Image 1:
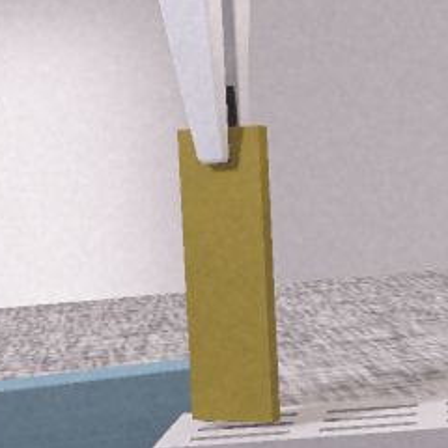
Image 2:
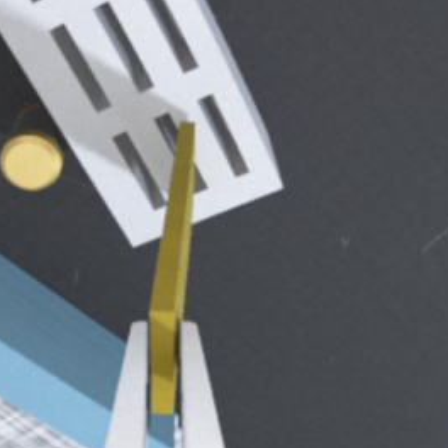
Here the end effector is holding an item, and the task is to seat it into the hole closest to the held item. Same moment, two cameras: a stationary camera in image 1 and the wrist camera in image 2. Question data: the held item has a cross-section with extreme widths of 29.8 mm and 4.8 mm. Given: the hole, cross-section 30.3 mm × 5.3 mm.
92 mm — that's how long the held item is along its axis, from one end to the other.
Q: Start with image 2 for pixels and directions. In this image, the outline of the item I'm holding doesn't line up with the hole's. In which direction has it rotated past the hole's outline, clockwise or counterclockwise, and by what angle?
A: Clockwise, 25.9°.
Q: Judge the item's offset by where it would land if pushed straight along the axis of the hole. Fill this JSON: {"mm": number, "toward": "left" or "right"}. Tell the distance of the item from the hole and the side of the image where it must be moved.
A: {"mm": 1, "toward": "left"}
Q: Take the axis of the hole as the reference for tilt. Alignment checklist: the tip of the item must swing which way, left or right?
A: left
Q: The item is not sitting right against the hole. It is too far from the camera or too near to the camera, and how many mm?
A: Too far from the camera, by 2 mm.
